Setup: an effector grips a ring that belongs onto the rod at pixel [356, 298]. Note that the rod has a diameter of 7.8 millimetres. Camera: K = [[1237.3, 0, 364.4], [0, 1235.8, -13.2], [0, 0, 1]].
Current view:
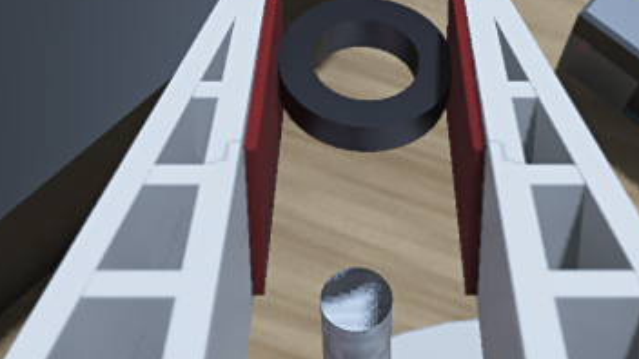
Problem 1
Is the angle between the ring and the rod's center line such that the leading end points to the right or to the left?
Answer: left

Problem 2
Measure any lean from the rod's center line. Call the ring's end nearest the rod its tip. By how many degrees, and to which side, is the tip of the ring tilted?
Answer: 3° to the left

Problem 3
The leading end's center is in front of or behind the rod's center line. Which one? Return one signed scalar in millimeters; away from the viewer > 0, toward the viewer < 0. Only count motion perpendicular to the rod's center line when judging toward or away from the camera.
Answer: 9

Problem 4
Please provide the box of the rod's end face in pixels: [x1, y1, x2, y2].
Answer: [320, 267, 392, 330]

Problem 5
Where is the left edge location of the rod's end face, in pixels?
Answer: (320, 298)

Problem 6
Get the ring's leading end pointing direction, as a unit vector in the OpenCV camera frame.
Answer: [-0.06, 0.71, 0.70]

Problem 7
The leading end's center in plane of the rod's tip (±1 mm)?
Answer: no

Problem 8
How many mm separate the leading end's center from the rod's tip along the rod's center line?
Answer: 25 mm

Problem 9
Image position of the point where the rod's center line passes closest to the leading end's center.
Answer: (355, 156)
